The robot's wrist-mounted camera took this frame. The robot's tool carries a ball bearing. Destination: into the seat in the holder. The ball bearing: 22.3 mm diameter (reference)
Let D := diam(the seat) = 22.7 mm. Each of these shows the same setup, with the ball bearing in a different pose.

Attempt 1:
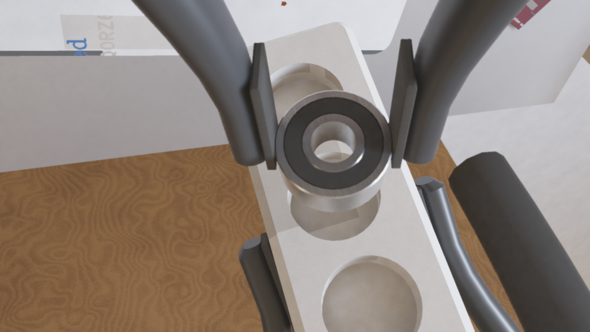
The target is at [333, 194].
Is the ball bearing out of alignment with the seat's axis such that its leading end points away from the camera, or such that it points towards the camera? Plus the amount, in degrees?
0°
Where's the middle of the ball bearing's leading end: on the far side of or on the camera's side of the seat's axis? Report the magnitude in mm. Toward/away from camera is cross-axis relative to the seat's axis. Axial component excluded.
0 mm
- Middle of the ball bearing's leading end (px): [333, 159]
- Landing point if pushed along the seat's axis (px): [333, 194]
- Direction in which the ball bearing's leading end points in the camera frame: [0.06, 0.36, 0.93]

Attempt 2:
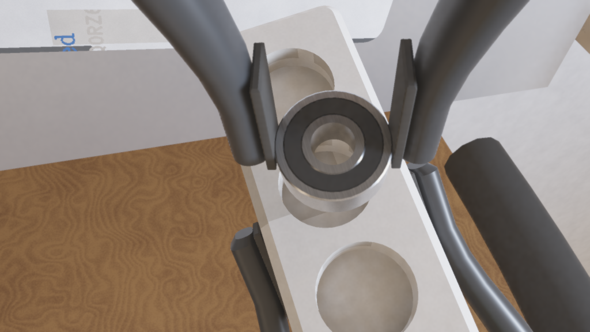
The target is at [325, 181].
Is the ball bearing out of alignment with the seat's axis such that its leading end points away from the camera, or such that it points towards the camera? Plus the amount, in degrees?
Away, 2°
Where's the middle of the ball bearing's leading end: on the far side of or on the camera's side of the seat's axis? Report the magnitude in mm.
Camera's side, 2 mm
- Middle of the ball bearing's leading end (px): [333, 158]
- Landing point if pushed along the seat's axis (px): [334, 188]
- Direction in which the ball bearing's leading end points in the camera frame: [0.07, 0.32, 0.95]

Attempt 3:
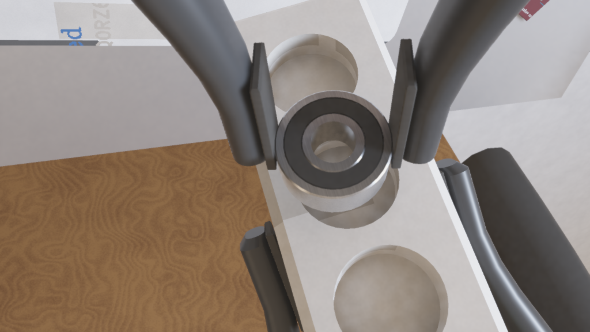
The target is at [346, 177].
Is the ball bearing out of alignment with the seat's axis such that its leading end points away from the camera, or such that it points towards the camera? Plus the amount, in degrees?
0°
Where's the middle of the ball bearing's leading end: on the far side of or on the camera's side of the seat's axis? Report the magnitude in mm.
Far side, 1 mm
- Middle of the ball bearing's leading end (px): [333, 159]
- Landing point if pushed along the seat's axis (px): [333, 174]
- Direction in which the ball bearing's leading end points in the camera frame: [0.06, 0.36, 0.93]

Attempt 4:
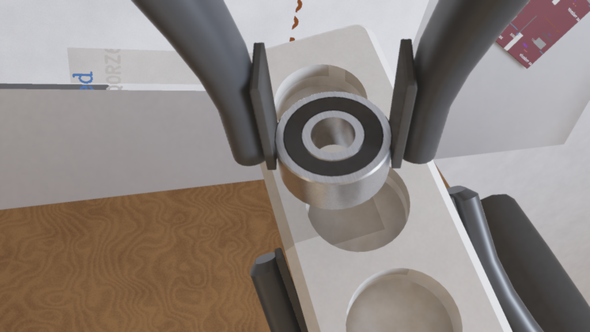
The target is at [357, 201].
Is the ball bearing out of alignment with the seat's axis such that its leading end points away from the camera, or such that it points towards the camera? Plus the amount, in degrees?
Towards, 8°
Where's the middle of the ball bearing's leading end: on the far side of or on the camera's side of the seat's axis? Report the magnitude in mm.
Far side, 3 mm
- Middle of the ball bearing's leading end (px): [333, 161]
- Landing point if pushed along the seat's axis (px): [334, 187]
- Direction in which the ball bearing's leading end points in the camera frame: [0.06, 0.57, 0.82]

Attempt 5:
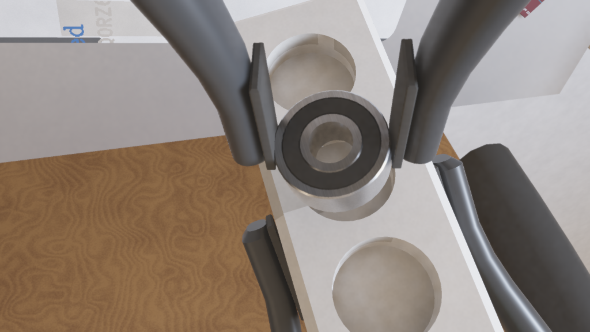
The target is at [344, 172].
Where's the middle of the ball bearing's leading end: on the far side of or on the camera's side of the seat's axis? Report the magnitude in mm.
Camera's side, 2 mm
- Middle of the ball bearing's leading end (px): [336, 159]
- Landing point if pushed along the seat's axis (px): [336, 180]
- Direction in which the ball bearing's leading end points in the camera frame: [0.18, 0.36, 0.92]

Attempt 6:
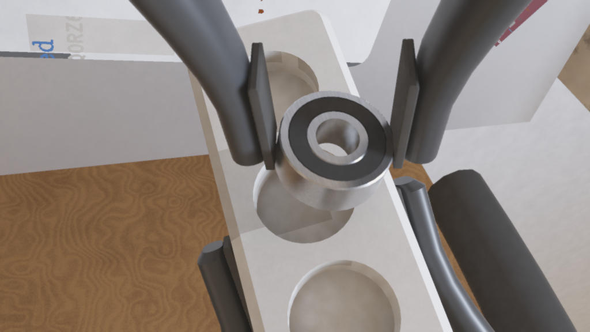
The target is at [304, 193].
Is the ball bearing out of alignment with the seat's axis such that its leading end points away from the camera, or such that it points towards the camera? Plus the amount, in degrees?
Towards, 7°
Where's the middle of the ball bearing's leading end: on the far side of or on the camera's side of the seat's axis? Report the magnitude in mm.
Far side, 3 mm
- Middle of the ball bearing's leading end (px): [329, 160]
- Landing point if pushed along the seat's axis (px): [327, 181]
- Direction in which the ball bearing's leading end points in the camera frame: [-0.14, 0.50, 0.85]

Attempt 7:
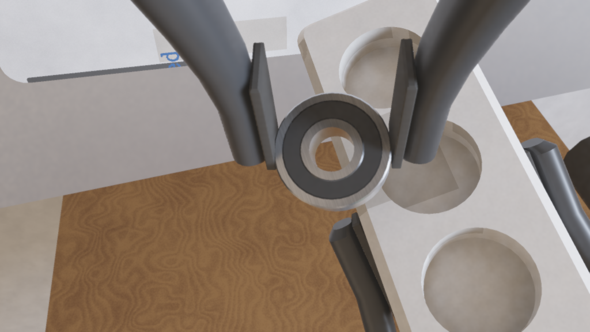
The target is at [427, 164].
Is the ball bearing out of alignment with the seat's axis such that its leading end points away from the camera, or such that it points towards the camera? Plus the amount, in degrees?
Away, 14°
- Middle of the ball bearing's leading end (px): [335, 156]
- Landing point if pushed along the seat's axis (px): [347, 179]
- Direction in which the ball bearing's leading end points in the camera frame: [0.15, 0.14, 0.98]
